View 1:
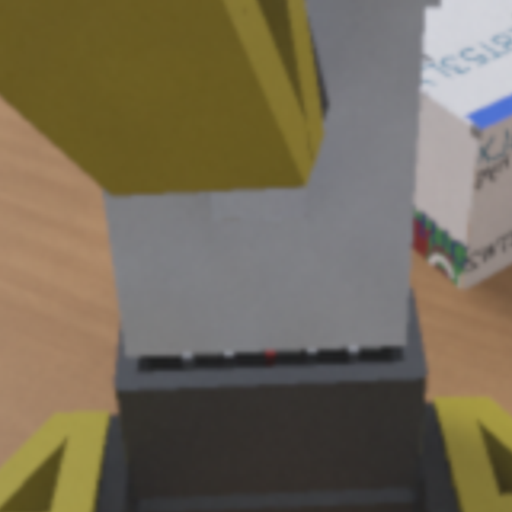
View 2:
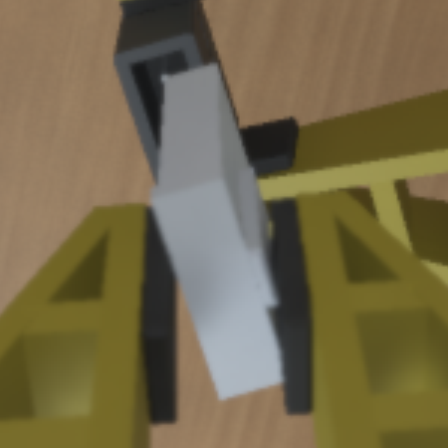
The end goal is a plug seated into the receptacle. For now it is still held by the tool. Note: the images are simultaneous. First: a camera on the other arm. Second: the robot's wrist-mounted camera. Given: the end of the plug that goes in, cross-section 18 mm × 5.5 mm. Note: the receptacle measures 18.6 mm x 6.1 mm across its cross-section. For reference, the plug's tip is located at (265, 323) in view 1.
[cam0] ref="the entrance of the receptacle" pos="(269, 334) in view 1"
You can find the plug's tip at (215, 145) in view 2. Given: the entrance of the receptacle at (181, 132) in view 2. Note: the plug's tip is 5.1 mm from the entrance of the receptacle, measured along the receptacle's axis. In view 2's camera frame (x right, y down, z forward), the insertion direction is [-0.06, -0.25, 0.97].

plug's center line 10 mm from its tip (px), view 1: (260, 207)
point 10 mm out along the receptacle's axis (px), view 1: (265, 229)
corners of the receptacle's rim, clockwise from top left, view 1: (142, 309), (394, 299), (404, 362), (136, 372)
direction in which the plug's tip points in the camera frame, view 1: [0.02, 0.81, 0.59]
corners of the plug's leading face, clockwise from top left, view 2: (165, 76), (216, 61), (263, 211), (214, 225)
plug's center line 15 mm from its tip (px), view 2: (218, 215)
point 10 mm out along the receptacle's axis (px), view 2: (179, 174)
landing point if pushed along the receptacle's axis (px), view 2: (214, 124)
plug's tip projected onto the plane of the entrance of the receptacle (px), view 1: (267, 375)

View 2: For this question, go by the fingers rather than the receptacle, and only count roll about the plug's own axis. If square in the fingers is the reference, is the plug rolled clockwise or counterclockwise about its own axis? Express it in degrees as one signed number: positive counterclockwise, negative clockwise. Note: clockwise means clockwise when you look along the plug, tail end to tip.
14

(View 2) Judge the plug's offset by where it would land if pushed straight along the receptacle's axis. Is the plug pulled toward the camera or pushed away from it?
pulled

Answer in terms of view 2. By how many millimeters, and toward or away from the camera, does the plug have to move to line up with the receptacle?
0.8 mm away from the camera.
